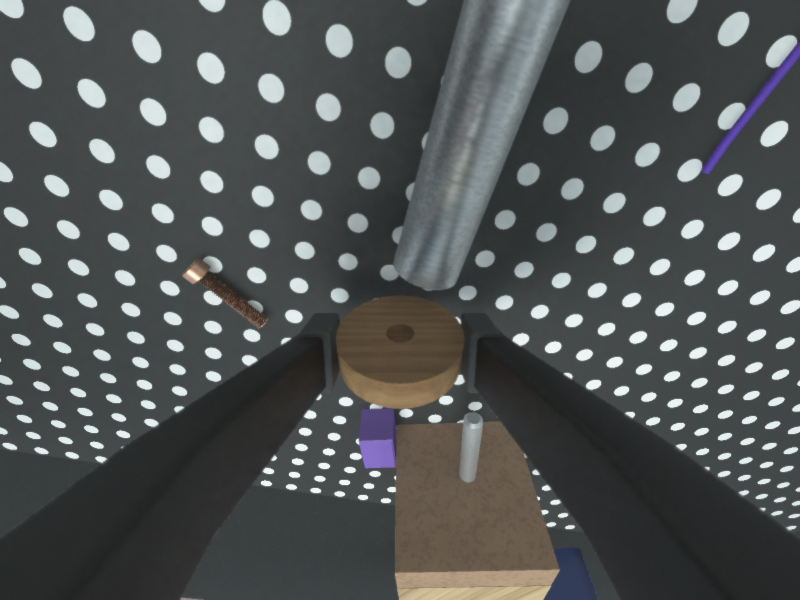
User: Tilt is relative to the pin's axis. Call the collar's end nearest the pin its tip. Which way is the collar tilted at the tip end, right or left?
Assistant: Left
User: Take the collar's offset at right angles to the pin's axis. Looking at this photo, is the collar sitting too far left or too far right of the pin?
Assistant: It's sitting too far left.
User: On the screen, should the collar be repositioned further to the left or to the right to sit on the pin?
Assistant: It should be repositioned further to the right.
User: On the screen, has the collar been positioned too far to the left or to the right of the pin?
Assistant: It has been positioned too far to the left.
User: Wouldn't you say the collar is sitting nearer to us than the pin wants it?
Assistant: Yes
